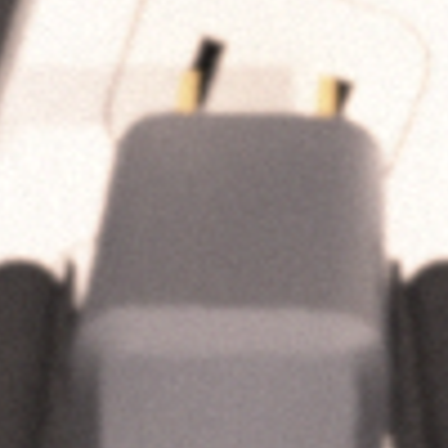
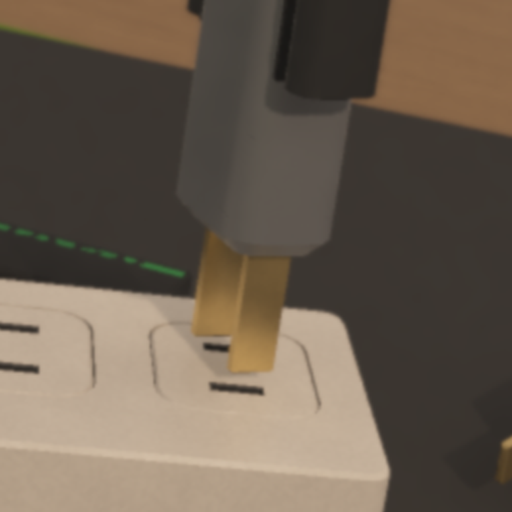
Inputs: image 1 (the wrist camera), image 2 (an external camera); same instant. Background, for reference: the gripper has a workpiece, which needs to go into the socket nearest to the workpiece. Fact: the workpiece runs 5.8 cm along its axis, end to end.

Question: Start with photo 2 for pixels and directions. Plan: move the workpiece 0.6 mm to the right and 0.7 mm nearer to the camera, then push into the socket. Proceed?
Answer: Not yet. Swing the workpiece's rear end 3° nearer to the camera, pivoting on its tip. Twist it 19° clockwise, as seen from its rear end. Then make that move, and push it straight in.
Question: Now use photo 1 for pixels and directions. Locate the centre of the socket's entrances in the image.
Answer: (266, 92)
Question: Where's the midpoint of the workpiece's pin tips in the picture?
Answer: (257, 103)
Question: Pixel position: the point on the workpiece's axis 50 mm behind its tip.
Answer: (232, 368)
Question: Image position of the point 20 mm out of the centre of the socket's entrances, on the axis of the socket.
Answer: (269, 187)
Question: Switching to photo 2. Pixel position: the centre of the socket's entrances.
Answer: (232, 368)
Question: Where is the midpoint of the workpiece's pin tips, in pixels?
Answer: (230, 353)
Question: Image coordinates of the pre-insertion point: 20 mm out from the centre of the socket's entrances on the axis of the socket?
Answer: (254, 234)
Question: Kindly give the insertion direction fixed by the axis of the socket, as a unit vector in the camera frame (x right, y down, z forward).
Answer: [-0.15, 0.95, 0.26]
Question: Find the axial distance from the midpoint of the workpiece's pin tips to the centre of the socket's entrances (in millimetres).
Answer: 1.9 mm
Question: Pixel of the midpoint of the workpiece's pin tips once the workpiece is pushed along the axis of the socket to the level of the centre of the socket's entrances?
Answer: (228, 365)
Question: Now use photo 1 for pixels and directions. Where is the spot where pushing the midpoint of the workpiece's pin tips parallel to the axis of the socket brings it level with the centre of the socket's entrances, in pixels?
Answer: (257, 95)
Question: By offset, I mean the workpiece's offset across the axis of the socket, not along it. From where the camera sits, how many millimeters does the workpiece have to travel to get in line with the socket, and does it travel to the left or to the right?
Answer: 0.9 mm, to the right
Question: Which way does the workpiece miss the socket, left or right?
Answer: left
